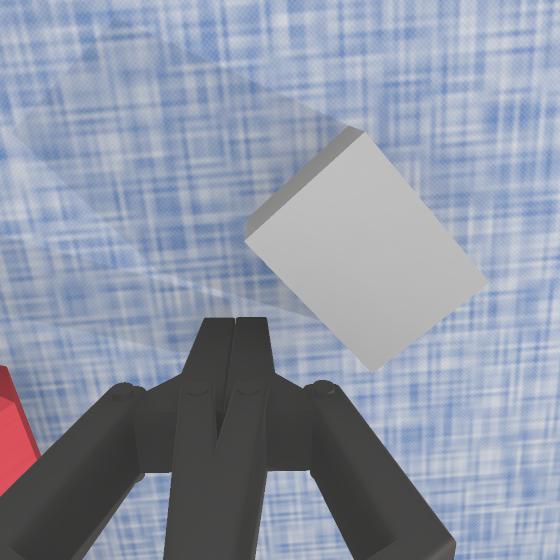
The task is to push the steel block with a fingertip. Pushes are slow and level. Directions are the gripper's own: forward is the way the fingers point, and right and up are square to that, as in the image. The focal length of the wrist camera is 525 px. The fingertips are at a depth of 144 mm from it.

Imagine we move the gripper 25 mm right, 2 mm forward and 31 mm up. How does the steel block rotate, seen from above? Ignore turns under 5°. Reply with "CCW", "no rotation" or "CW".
CW
